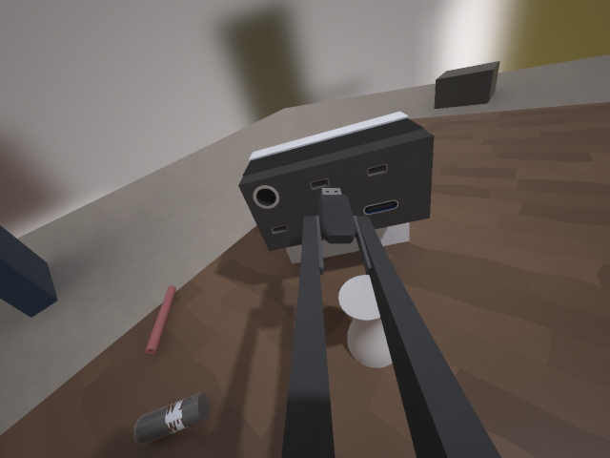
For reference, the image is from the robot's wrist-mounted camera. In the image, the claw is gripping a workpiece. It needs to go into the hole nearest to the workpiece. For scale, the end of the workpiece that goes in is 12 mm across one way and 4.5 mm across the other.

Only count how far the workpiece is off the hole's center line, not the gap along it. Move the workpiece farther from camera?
Yes
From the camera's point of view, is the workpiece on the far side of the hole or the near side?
The near side
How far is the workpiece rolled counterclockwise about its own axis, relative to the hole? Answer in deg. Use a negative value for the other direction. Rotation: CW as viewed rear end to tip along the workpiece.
-15
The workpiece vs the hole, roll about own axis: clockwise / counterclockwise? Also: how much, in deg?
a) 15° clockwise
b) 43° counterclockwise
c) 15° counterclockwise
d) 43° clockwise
a
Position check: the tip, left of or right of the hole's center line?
right
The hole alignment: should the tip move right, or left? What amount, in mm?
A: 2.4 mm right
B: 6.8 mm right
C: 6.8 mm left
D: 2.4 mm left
C
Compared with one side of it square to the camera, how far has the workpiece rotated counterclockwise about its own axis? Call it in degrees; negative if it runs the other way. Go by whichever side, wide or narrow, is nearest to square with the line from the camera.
-13
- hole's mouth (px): (319, 184)
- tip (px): (330, 190)
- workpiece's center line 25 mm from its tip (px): (334, 210)
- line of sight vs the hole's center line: 25°
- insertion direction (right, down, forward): [0.00, -0.59, 0.81]
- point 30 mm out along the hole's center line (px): (322, 204)
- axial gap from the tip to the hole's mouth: 21.3 mm
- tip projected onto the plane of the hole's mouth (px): (328, 177)
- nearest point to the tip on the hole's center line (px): (321, 198)
